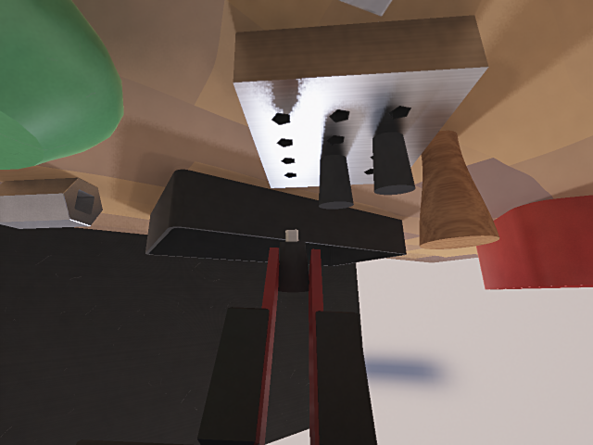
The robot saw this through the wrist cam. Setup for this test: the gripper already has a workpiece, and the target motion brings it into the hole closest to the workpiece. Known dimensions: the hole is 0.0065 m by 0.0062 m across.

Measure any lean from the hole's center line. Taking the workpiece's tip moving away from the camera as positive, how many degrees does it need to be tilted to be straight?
11.1°
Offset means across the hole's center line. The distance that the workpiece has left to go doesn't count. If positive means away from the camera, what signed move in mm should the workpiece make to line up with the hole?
+4.0 mm
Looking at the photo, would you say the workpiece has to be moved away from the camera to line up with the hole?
Yes
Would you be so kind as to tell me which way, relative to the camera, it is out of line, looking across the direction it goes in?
Toward the camera
